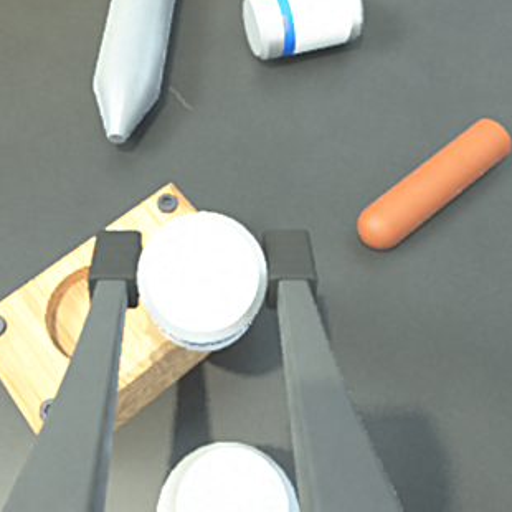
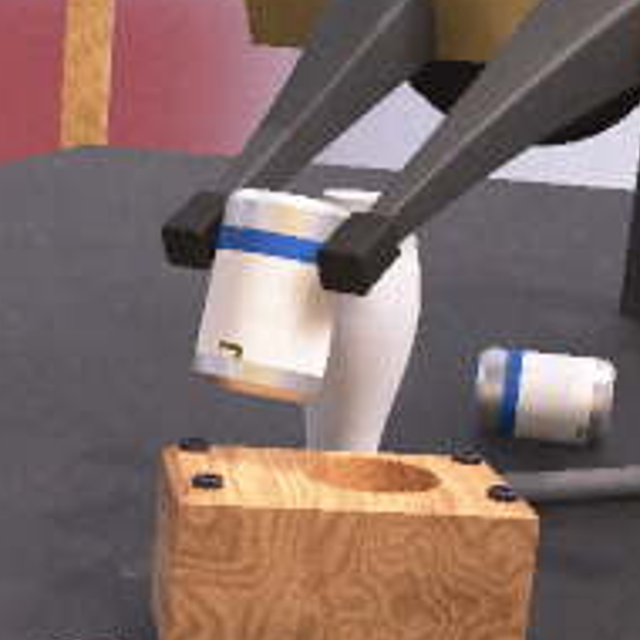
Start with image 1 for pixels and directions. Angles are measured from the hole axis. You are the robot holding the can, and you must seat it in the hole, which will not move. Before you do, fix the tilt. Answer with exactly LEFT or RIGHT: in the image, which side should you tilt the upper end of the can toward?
RIGHT
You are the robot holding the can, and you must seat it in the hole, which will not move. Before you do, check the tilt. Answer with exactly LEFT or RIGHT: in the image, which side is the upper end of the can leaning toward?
LEFT
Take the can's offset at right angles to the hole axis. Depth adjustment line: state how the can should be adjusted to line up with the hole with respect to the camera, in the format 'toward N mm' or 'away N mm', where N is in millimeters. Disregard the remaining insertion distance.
away 5.6 mm
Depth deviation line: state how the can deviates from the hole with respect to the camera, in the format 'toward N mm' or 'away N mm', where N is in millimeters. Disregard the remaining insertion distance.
toward 5.6 mm
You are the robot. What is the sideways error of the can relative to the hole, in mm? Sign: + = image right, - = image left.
+25.9 mm
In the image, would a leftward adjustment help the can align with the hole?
Yes
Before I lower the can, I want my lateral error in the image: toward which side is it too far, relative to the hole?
The right.
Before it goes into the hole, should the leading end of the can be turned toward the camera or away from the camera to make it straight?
toward
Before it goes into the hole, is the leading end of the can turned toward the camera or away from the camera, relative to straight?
away
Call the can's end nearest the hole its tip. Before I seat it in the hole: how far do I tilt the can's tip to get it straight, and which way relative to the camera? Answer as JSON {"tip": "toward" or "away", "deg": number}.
{"tip": "toward", "deg": 12.8}
